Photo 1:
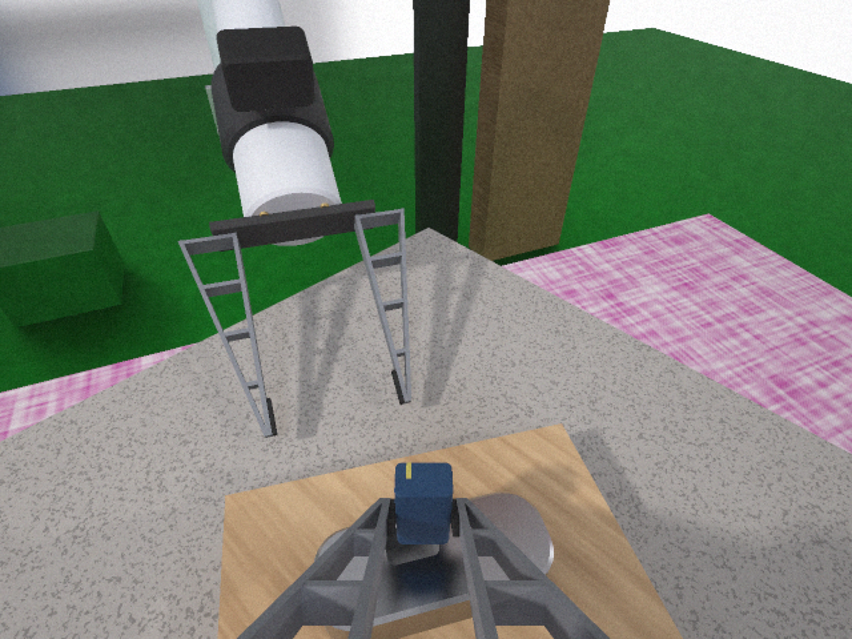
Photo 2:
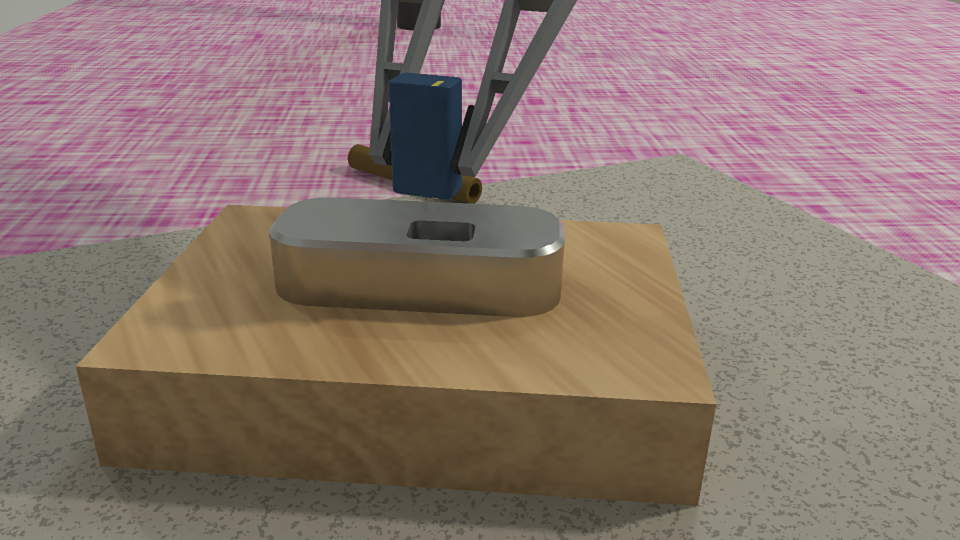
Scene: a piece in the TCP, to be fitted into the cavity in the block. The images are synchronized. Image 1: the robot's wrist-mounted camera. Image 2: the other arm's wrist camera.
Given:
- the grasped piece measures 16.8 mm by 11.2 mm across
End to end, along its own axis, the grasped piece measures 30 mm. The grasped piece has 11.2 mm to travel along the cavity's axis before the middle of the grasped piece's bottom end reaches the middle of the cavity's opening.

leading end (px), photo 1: x=423, y=527
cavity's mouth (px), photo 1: x=411, y=542
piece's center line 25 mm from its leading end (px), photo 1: x=423, y=487
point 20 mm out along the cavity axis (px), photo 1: x=410, y=513
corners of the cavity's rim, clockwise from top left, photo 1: x=382, y=531, x=432, y=519, x=441, y=553, x=389, y=566
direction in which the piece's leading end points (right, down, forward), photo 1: [-0.01, 0.75, 0.66]
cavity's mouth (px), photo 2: x=441, y=230
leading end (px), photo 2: x=427, y=189
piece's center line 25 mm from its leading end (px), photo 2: x=425, y=97
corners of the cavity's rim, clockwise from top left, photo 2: x=412, y=220, x=476, y=223, x=472, y=241, x=404, y=238
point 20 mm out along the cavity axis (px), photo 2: x=441, y=160
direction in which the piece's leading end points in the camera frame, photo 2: [-0.01, 0.89, 0.45]
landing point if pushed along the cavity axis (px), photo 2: x=428, y=227
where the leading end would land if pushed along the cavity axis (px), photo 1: x=423, y=543
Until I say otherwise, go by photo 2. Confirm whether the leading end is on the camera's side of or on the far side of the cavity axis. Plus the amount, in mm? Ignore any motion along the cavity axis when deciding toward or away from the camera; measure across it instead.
far side, 2 mm
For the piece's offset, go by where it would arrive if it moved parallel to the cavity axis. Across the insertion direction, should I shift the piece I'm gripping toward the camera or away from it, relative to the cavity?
I should shift it toward the camera.
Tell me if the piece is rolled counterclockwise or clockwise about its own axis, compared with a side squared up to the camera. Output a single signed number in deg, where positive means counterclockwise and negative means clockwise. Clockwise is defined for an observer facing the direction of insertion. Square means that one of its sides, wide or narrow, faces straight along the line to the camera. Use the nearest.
-22.1
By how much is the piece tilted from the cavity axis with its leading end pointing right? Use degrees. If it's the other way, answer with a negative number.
0.4
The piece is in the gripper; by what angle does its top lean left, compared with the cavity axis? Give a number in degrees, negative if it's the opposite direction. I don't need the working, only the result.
0.4
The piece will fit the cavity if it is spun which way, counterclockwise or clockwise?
counterclockwise
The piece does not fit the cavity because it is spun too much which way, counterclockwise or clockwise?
clockwise
